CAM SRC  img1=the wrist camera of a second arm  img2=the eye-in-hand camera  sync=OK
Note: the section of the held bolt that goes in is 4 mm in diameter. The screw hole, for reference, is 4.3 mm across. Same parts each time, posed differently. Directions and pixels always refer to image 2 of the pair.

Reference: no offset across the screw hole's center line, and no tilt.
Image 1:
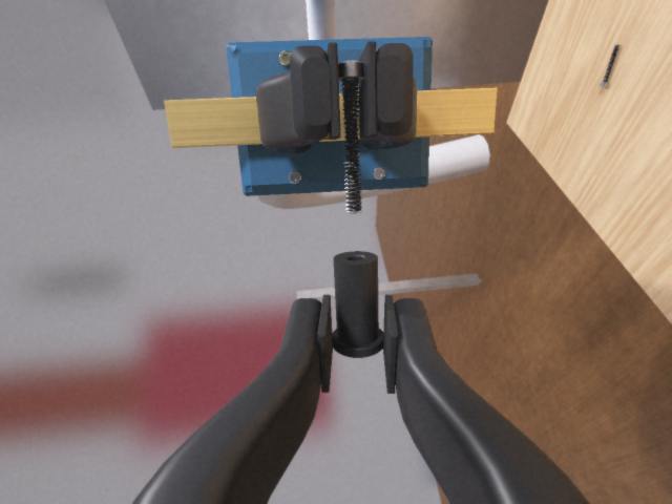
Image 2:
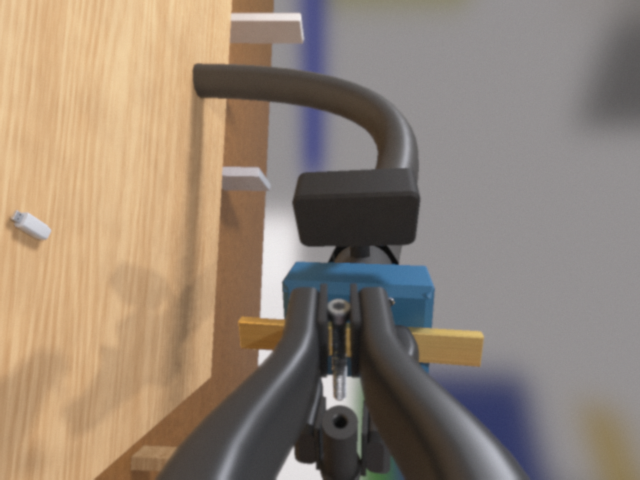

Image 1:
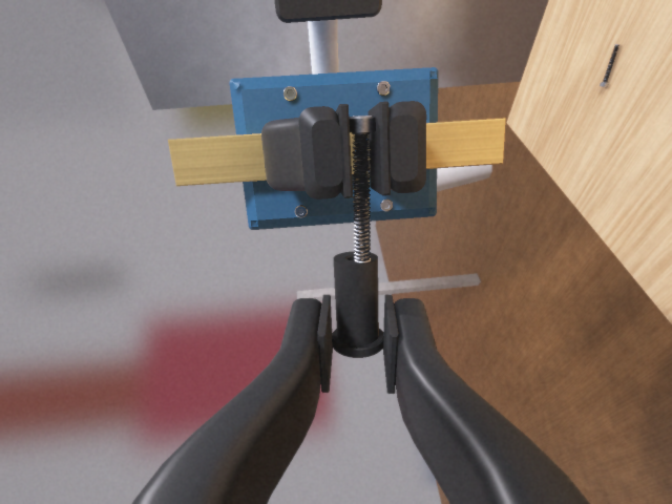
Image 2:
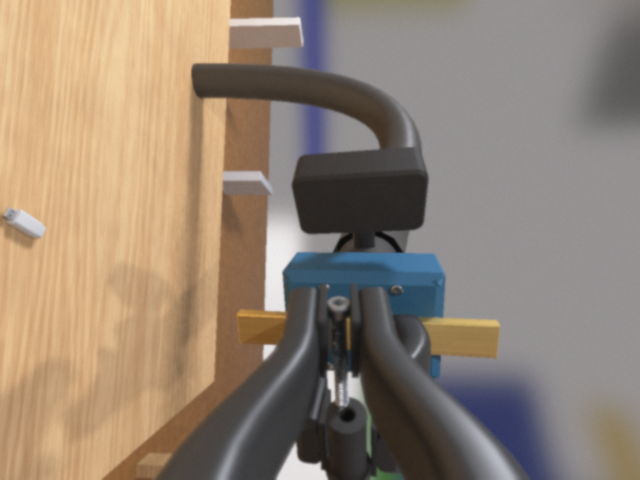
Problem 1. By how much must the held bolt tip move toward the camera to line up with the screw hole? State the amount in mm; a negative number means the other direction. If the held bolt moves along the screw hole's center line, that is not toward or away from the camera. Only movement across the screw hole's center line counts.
+3.7
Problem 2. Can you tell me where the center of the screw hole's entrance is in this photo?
(346, 414)
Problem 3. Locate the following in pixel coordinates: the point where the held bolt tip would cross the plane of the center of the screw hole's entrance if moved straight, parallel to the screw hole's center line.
(341, 402)

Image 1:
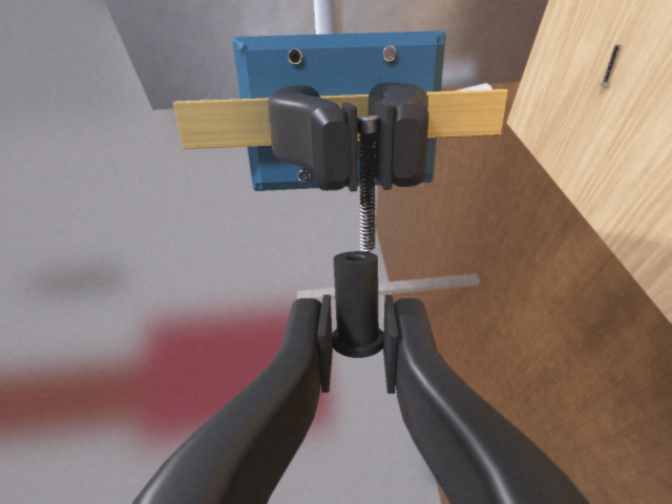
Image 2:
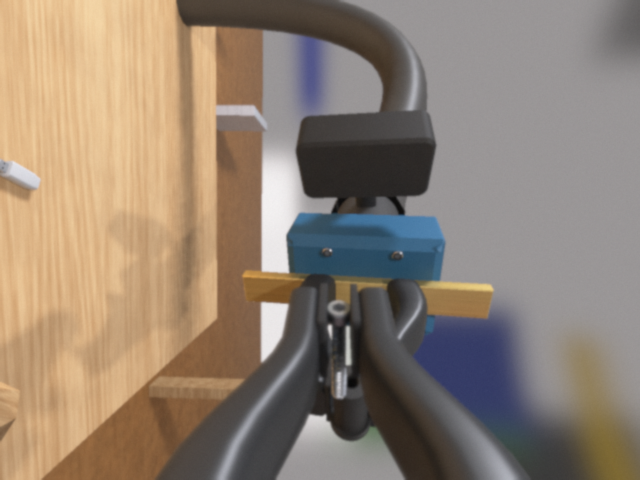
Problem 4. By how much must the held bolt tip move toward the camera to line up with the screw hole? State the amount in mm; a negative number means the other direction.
-4.4
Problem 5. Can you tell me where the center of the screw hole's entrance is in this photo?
(351, 381)
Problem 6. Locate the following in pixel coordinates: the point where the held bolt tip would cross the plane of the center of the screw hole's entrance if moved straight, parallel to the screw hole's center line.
(338, 394)
